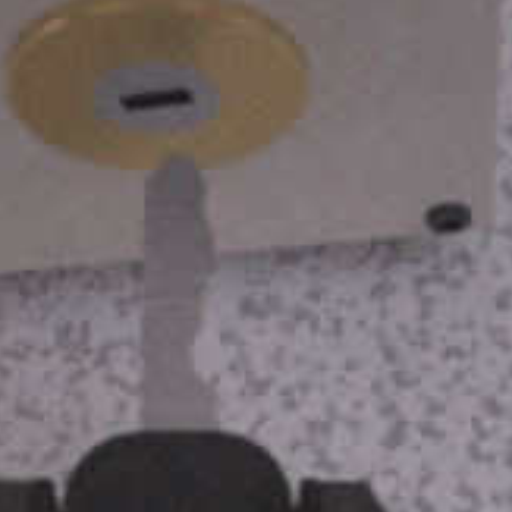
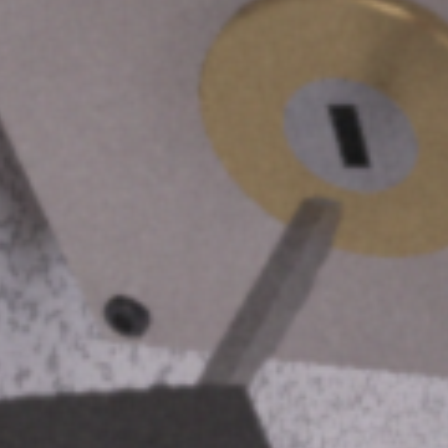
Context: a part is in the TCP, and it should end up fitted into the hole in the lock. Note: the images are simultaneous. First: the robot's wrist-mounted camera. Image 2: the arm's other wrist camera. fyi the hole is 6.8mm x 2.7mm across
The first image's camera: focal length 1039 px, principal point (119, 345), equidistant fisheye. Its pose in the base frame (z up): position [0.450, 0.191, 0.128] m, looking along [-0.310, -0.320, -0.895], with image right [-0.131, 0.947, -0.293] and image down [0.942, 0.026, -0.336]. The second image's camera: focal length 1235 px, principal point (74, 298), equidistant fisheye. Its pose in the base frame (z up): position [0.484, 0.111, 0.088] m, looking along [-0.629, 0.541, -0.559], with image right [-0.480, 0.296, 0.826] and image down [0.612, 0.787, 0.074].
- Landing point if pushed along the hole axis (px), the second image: (353, 157)
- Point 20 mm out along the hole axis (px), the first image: (152, 293)
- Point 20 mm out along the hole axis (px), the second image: (270, 295)
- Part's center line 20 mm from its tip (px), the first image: (179, 370)
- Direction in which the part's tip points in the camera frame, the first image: [0.02, -0.95, 0.30]
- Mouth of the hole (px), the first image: (156, 99)

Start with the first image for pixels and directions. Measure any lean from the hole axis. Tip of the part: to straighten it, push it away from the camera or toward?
Away
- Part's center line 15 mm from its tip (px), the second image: (259, 332)
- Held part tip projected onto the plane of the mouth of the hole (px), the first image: (180, 97)
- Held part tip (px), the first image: (180, 159)
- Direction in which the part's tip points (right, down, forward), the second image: [0.48, -0.68, 0.55]
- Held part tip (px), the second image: (329, 207)

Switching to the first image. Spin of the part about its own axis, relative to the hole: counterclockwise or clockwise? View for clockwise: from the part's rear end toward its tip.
Clockwise

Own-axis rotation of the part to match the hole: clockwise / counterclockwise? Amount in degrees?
12 deg counterclockwise
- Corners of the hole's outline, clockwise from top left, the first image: (118, 96), (188, 87), (194, 102), (126, 111)
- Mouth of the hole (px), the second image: (349, 136)
